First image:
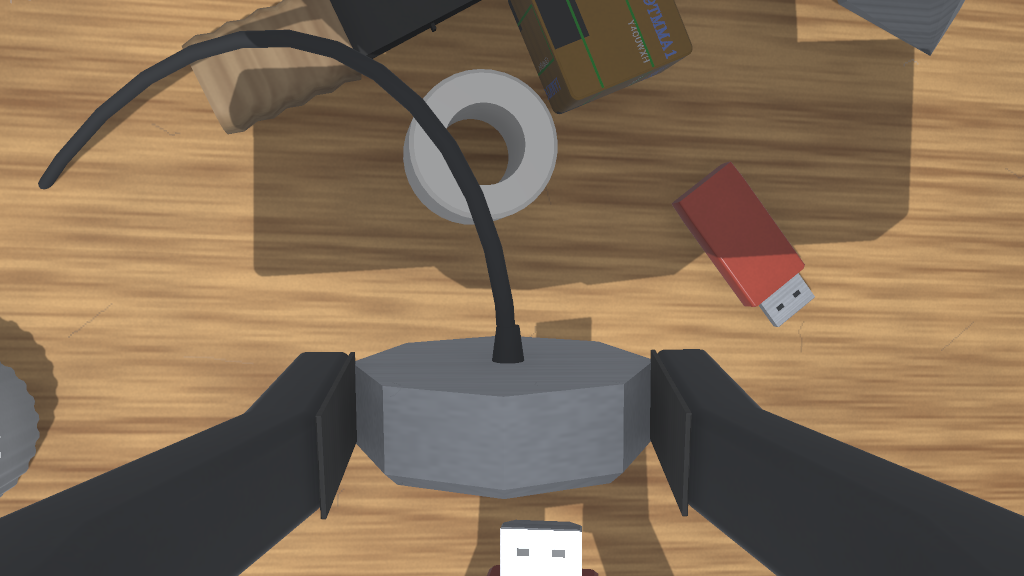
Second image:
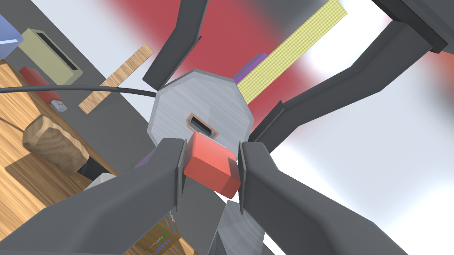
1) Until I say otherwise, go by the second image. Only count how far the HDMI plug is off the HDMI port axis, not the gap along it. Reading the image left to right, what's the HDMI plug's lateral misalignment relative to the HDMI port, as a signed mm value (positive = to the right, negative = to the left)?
+4.5 mm

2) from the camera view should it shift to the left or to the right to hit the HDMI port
to the left

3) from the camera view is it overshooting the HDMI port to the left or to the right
to the right

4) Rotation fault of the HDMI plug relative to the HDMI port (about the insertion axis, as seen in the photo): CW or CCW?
CCW

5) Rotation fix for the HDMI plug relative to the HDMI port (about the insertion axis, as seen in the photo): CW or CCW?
CW

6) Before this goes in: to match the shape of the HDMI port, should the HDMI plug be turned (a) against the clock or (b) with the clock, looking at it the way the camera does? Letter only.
b

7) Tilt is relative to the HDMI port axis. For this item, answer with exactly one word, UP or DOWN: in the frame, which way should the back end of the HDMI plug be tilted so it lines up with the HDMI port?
DOWN

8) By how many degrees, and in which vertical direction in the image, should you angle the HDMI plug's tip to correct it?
2° up

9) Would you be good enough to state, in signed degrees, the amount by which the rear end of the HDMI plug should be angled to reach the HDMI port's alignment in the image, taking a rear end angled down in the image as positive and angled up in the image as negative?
+2°

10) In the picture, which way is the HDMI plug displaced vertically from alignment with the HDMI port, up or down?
Down

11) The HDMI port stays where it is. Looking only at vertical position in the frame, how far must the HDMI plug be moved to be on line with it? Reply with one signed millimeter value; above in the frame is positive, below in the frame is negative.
+3.5 mm
